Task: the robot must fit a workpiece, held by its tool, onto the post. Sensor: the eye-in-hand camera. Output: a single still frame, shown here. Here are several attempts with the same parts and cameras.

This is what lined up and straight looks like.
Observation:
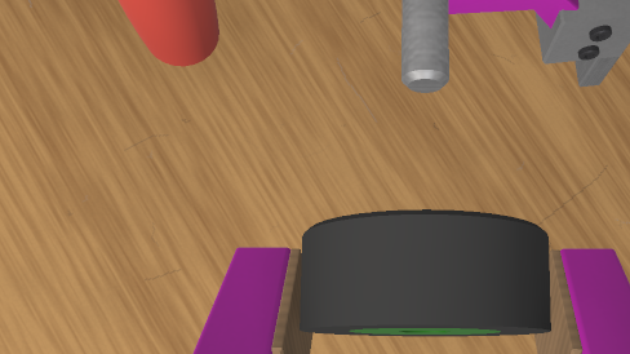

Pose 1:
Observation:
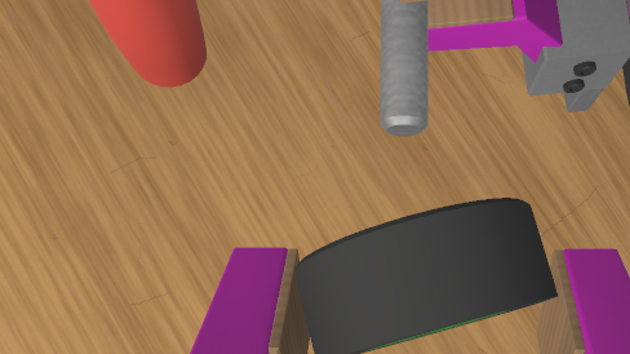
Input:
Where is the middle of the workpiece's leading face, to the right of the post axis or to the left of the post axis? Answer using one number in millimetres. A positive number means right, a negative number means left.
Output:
1.3
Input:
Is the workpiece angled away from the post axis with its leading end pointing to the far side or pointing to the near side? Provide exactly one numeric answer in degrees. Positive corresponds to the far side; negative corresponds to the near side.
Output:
-1
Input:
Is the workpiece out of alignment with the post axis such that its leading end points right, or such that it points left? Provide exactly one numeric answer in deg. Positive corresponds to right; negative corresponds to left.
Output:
-16
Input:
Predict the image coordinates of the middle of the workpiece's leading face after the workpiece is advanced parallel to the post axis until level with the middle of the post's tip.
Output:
(412, 130)
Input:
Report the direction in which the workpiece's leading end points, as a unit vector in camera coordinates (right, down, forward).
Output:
[-0.27, -0.96, 0.12]
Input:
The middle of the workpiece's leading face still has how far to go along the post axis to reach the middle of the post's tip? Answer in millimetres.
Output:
17.1 mm

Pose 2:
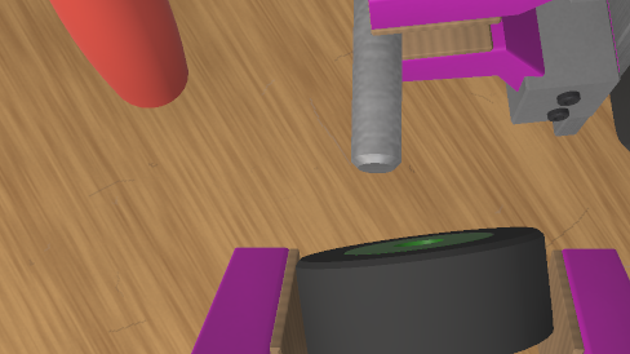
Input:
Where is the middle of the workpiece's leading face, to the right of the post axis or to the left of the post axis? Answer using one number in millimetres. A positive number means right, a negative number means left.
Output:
6.4
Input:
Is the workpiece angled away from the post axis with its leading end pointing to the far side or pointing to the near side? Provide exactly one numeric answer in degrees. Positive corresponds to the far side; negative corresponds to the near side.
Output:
-14
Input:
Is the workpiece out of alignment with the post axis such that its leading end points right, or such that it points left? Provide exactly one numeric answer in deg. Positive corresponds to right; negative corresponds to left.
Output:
-8
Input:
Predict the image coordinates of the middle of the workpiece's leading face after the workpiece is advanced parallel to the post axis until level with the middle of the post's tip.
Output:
(418, 172)
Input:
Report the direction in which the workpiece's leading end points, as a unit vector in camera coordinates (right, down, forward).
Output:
[-0.13, -0.99, -0.11]
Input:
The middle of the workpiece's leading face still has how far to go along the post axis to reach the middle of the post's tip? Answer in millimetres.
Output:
11.0 mm

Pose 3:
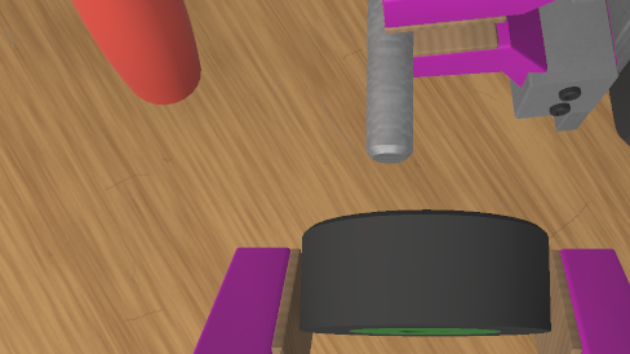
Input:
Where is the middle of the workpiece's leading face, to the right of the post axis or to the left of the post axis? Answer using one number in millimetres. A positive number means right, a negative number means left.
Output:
5.7
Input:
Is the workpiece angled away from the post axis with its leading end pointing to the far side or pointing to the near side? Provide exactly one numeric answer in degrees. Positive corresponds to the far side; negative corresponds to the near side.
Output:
0
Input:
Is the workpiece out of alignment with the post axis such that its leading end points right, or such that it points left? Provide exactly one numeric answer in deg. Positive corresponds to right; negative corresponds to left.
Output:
0
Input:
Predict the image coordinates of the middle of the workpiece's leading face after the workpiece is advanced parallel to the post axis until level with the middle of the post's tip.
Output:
(425, 154)
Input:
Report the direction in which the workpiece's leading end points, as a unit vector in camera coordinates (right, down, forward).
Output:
[0.00, -0.99, 0.14]
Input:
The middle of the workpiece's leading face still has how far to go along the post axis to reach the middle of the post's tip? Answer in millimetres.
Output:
12.9 mm

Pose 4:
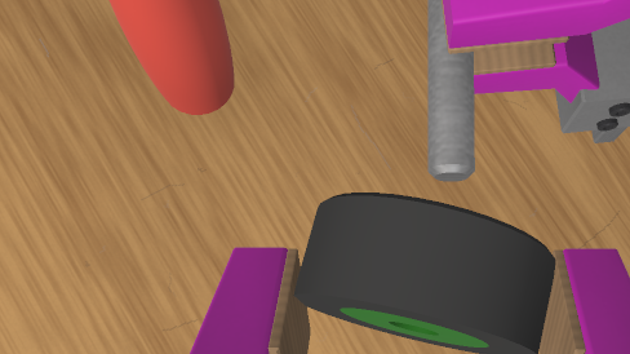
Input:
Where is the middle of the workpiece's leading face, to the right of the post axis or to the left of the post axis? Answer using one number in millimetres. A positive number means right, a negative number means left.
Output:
-2.4
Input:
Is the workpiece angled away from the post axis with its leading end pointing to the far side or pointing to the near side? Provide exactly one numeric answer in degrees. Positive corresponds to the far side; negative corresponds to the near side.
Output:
4
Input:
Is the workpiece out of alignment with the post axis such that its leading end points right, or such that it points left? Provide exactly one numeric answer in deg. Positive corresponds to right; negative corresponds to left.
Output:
13
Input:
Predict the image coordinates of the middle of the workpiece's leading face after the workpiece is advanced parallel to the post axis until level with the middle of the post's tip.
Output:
(436, 171)
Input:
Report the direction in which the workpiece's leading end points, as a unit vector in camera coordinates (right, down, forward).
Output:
[0.24, -0.95, 0.19]
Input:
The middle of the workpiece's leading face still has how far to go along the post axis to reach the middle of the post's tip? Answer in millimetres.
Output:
10.3 mm

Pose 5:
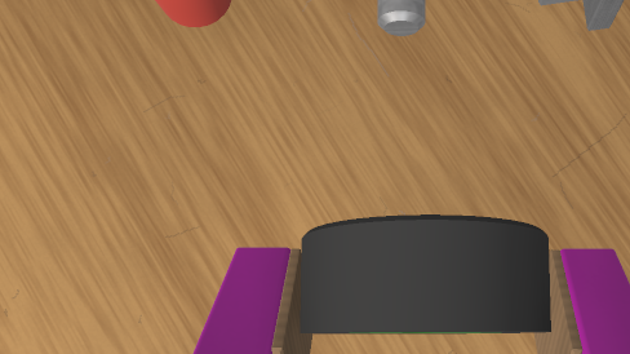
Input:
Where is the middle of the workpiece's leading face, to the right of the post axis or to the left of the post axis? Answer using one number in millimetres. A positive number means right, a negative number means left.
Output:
3.6
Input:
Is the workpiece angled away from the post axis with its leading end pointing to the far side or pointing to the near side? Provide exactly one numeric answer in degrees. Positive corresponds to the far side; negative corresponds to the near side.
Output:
1
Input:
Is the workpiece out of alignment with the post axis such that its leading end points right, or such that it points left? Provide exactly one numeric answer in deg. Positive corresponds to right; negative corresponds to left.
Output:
0
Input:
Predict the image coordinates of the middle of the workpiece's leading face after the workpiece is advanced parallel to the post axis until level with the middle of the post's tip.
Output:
(424, 27)
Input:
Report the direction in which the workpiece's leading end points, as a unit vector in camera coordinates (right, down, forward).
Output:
[0.00, -0.99, 0.11]
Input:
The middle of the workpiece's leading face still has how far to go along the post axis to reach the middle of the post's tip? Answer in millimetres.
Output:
33.2 mm

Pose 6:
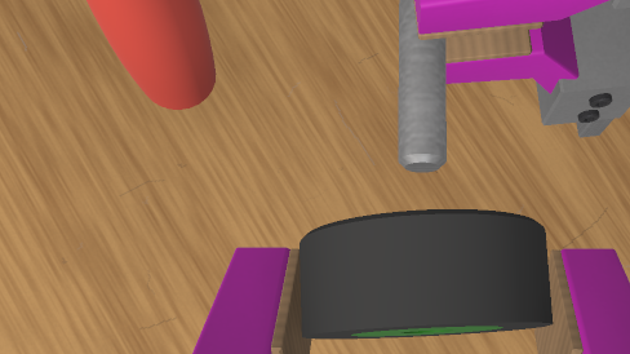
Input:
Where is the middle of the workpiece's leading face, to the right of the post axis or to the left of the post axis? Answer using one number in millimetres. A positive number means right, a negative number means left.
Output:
0.0
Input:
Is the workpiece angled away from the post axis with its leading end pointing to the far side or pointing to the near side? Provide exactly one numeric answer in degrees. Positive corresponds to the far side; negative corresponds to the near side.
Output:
0
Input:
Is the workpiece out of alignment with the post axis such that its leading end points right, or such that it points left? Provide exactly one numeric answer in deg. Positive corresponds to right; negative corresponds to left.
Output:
-3
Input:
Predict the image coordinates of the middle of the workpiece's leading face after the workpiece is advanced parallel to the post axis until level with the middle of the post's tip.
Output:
(422, 167)
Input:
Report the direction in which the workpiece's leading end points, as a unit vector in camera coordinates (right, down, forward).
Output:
[-0.05, -0.99, 0.14]
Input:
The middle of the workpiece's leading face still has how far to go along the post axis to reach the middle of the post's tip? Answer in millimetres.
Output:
10.8 mm

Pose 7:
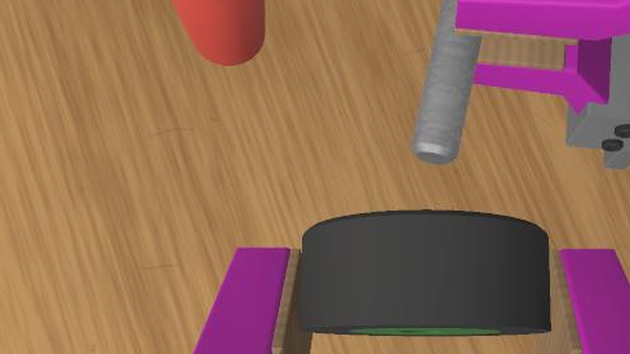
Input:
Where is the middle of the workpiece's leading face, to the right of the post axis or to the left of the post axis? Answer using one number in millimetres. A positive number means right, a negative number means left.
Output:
1.4
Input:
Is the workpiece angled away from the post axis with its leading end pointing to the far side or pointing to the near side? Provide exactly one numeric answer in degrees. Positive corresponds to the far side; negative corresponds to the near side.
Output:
0
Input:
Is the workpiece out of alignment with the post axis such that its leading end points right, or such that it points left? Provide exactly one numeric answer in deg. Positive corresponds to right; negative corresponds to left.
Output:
-12
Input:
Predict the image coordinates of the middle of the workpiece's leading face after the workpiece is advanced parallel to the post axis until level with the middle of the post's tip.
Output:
(441, 159)
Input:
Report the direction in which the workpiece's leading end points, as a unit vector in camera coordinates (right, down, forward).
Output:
[0.00, -0.99, 0.14]
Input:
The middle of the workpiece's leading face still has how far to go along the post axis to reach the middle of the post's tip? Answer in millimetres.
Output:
12.5 mm
